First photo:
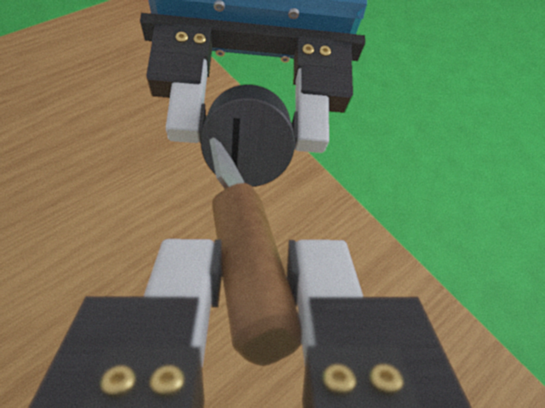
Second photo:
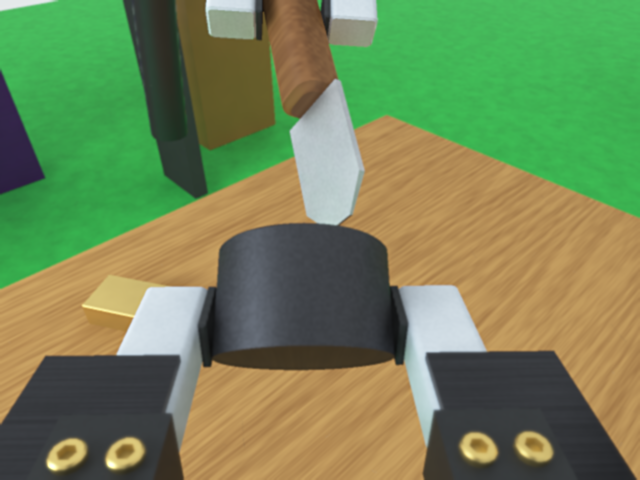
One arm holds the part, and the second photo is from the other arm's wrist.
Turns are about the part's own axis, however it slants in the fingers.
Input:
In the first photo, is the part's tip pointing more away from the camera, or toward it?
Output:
Away

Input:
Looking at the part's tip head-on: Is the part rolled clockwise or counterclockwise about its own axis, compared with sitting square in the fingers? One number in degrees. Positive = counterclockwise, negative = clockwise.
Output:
-29
